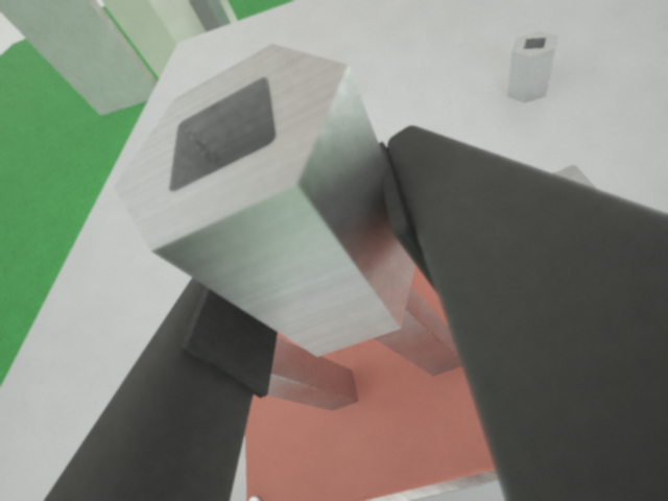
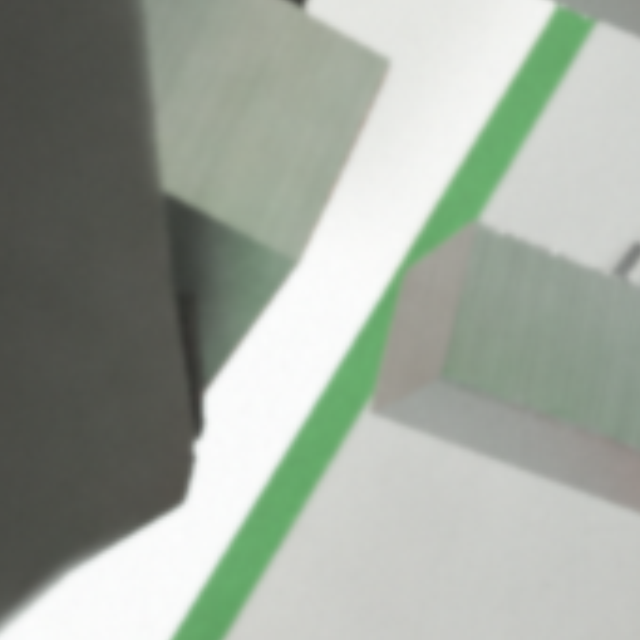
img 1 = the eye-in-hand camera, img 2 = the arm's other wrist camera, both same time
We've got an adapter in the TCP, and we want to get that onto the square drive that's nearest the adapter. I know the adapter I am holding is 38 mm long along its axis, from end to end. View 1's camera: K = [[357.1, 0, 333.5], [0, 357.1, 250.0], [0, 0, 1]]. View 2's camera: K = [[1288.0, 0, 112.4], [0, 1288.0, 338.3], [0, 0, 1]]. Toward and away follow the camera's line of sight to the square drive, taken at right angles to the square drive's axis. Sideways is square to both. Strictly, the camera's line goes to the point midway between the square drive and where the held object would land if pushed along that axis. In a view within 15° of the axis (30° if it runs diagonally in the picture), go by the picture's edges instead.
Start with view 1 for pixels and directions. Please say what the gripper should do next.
Tilt the adapter's tail end 6° toward the bottom of the picture and 5° to the far side, pivoting on its leading end. Shift the adapter 1.3 mm toward the top of the picture and 3.4 mm to the far side. Then guide it straight on.
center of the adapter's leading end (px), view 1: (343, 278)
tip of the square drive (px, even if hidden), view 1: (366, 288)
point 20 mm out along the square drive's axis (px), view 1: (318, 248)
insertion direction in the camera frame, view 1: [0.51, 0.45, 0.74]
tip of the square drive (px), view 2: (421, 320)
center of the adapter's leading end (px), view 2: (276, 234)
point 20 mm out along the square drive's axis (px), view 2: (171, 224)
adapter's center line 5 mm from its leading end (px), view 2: (214, 200)
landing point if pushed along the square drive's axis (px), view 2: (444, 298)
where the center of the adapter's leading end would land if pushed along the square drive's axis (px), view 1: (372, 301)
